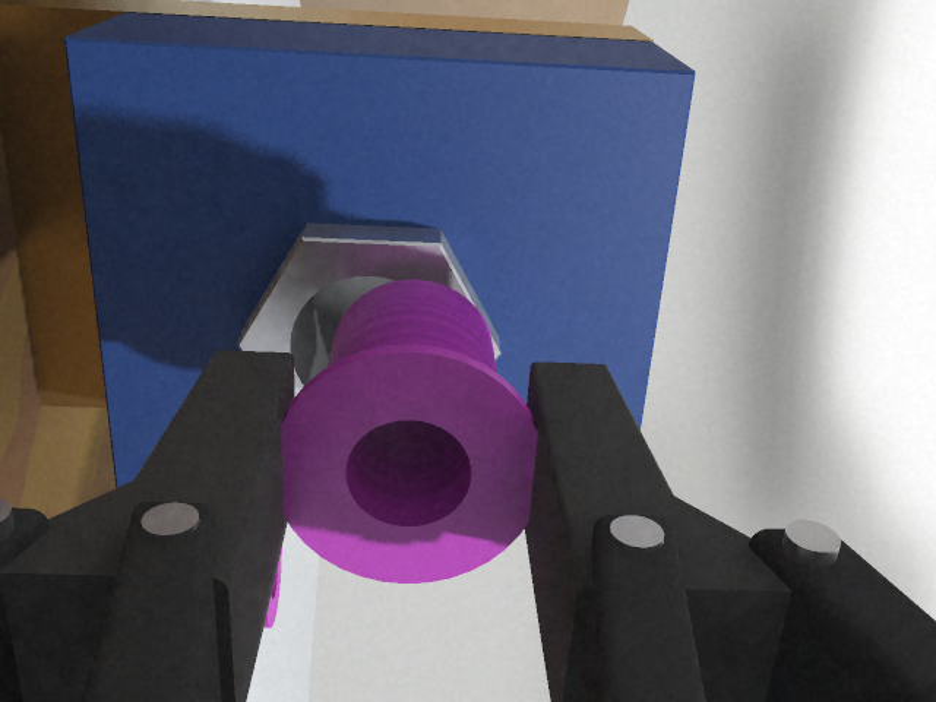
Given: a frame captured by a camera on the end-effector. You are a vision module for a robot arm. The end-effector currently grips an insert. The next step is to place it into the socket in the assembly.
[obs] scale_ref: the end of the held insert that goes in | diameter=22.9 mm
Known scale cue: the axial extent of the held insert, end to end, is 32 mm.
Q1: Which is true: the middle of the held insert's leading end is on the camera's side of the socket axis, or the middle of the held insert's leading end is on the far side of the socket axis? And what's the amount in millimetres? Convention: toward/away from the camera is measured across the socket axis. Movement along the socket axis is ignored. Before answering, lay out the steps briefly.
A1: Leading end at (413, 354), socket at (369, 349)
Gap along the axis ≈ 4.7 mm
Pushed straight in, it lands at (413, 340)
Its miss has a component of 13.1 px towards the camera
Scale that way ≈ 6.15 px/mm
Offset = 13.1 / 6.15 = 2.1 mm
So: 2.1 mm to the camera's side
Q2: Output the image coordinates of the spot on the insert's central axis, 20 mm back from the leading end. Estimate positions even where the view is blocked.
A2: (410, 424)
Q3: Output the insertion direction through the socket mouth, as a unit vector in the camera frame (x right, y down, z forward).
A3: [-0.03, -0.43, 0.90]
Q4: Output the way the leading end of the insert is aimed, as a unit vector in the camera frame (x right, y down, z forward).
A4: [-0.03, -0.43, 0.90]
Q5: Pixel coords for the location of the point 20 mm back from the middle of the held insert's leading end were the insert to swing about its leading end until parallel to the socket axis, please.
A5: (410, 424)
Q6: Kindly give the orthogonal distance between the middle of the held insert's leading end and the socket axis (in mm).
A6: 6.7
